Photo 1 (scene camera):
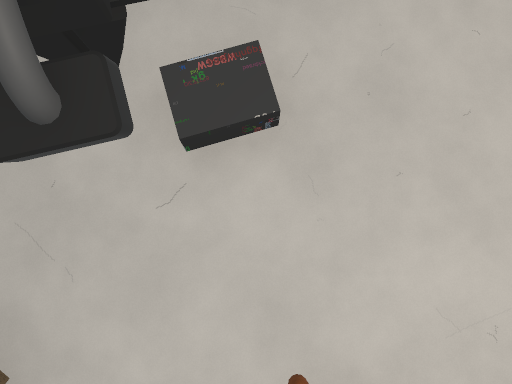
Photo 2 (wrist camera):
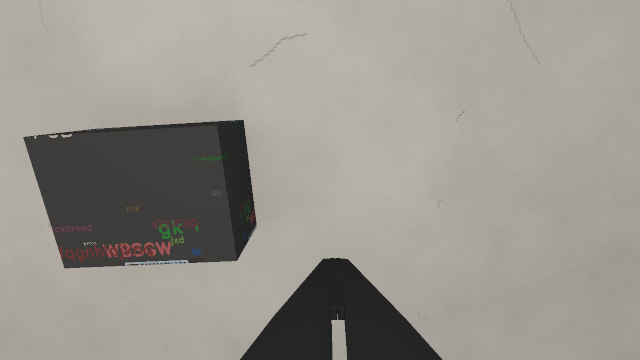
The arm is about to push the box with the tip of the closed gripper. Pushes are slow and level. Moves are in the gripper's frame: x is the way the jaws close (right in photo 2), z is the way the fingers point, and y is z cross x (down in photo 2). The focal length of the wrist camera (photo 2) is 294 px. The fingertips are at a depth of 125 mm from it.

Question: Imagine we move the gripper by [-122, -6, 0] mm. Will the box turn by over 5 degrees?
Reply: No.

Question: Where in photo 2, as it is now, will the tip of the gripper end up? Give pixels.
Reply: [50, 244]

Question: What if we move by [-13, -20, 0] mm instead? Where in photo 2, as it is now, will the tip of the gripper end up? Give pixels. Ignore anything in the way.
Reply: [304, 217]
